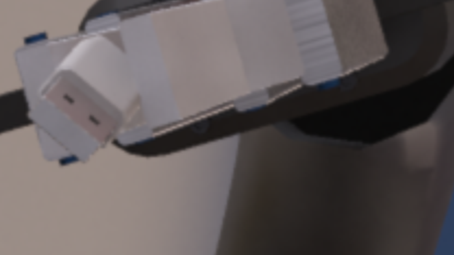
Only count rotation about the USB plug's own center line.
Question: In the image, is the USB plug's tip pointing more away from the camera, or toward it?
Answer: toward
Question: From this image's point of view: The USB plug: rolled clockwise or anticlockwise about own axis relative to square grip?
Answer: anticlockwise
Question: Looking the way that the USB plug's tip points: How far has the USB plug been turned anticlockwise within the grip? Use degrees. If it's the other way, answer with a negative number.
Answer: -31
